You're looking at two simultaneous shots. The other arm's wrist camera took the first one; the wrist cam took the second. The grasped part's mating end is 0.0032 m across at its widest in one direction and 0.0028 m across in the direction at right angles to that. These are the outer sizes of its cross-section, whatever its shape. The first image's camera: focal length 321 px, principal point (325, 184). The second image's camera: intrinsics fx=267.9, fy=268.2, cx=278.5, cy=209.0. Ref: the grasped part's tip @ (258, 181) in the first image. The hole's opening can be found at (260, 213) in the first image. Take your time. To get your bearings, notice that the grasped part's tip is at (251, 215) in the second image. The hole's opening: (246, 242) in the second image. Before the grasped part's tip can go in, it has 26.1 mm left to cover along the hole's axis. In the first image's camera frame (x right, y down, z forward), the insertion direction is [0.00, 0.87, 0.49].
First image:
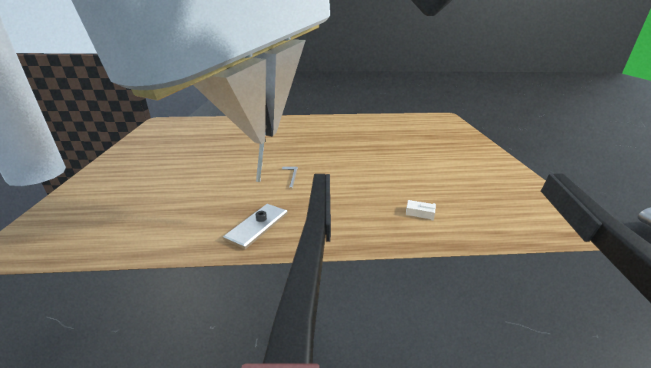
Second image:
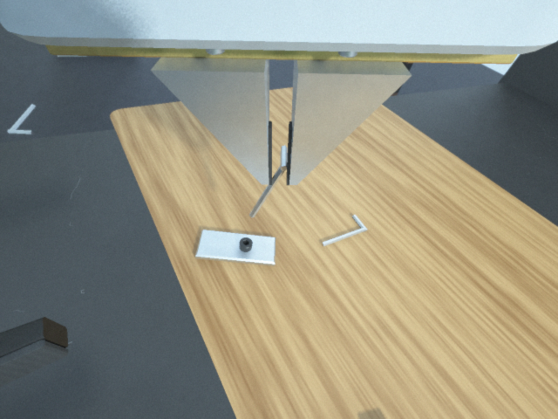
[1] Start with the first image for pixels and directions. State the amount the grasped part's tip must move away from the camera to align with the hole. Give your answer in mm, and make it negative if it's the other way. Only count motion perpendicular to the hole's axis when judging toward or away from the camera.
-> -0.7

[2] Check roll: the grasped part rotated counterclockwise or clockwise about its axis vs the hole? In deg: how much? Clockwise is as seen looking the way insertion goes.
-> Hard to tell from this view: somewhere between 32 deg clockwise and 18 deg counterclockwise. A closer look or another angle would help.

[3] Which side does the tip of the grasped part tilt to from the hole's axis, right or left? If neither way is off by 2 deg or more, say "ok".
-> Left

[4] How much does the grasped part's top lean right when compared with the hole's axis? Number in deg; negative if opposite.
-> 12

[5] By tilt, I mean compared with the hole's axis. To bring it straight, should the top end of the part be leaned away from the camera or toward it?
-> Lean it 12 degrees toward the camera.

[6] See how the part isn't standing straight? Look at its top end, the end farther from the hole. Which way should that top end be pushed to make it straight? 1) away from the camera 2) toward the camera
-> 2
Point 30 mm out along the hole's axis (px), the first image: (256, 177)
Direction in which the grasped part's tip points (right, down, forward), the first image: [-0.15, 0.95, 0.26]
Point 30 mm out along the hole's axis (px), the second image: (250, 210)
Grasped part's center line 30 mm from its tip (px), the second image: (275, 178)
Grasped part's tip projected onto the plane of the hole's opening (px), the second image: (247, 242)
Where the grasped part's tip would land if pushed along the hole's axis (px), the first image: (261, 212)

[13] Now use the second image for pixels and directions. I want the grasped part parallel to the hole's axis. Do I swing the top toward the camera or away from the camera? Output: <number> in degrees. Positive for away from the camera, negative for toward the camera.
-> 0

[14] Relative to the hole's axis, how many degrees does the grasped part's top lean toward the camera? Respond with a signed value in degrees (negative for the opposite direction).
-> 0

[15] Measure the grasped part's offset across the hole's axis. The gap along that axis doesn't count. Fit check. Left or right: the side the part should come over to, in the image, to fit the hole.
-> Left
